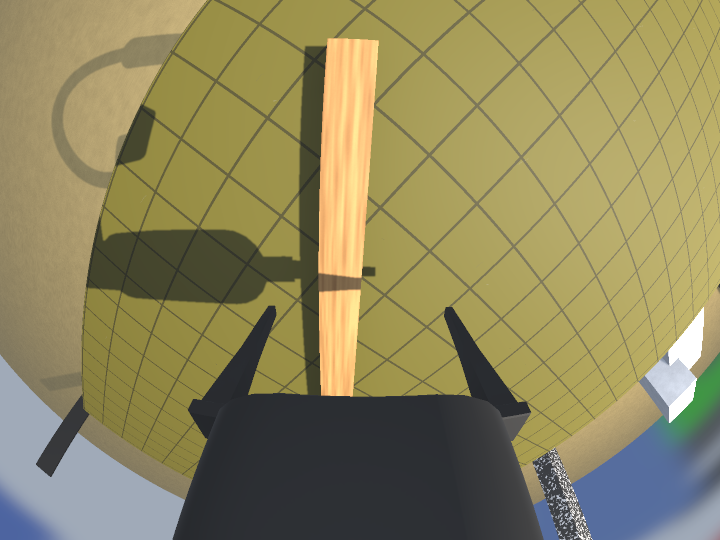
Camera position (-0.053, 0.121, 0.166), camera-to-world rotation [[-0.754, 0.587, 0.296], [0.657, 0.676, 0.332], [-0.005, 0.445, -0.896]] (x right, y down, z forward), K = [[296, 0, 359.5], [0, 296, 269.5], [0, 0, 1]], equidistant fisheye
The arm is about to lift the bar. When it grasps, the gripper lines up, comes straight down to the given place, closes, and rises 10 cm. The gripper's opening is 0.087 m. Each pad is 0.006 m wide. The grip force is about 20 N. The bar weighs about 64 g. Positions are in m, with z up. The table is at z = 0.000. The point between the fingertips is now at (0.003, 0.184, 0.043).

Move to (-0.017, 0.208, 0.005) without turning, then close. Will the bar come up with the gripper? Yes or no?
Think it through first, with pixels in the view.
Open fingertips: (339, 282) and (473, 283)
Their height above the table: 0.005 m
Way in: a finger hits the bar at (333, 295).
Answer: No

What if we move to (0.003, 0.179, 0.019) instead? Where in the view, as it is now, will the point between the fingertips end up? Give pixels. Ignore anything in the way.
(353, 281)
